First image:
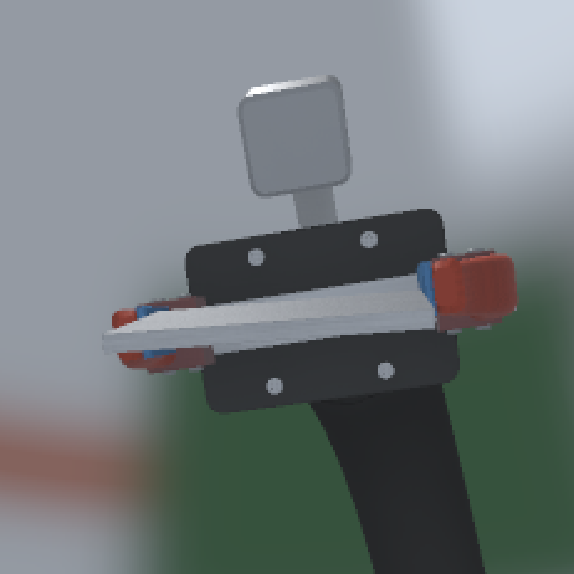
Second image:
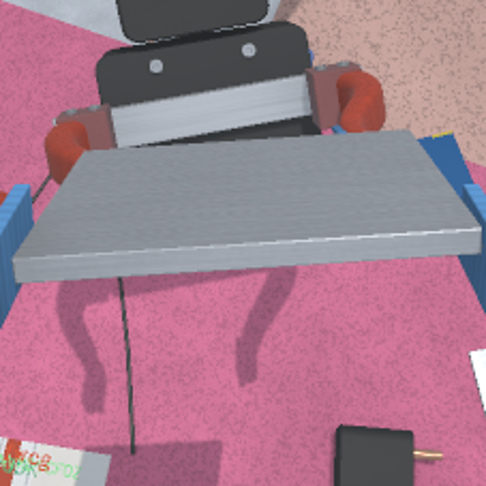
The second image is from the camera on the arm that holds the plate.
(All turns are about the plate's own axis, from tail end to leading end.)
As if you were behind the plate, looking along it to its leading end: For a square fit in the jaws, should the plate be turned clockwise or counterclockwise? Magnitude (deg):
clockwise, 4°
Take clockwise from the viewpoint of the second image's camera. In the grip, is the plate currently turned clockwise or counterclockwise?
counterclockwise
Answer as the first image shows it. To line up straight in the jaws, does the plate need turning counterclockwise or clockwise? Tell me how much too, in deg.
counterclockwise, 4°
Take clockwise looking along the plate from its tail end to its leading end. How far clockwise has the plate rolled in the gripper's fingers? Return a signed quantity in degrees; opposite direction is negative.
-4
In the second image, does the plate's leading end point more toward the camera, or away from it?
away
